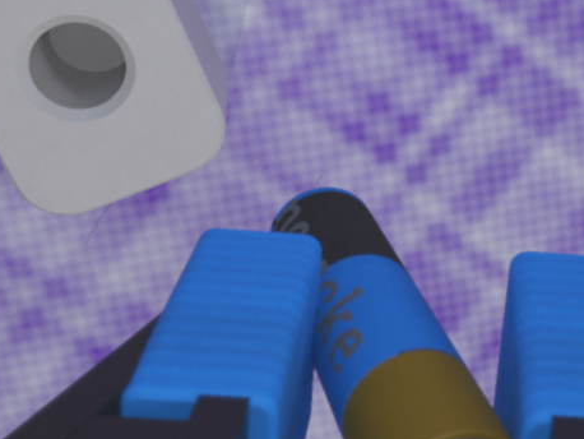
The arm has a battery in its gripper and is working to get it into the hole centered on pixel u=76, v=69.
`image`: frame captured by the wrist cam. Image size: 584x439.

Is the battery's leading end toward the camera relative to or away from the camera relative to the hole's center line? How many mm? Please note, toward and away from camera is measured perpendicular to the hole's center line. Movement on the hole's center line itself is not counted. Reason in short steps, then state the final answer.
Tip at x=321, y=234, hole at x=76, y=69
Gap along the axis ≈ 35.2 mm
Pushed straight in, it lands at x=306, y=114
Its miss has a component of 14.4 px away from the camera
Scale that way ≈ 7.67 px/mm
Offset = 14.4 / 7.67 = 1.9 mm
Answer: 1.9 mm away
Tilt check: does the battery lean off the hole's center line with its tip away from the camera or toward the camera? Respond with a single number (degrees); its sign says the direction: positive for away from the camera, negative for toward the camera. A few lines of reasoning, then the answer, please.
Tip at x=321, y=234
30 mm back along its center line: x=400, y=392
If it were straight, that would be at x=342, y=408
The difference has a component of 16.7 px toward the camera
At about 11.65 px/mm, that's 16.7 / 11.65 = 1.4 mm
Its rear end leans asin(1.4 / 30) = 3° that way, so its tip points away from the camera
Answer: 3
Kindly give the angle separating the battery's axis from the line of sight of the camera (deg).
27
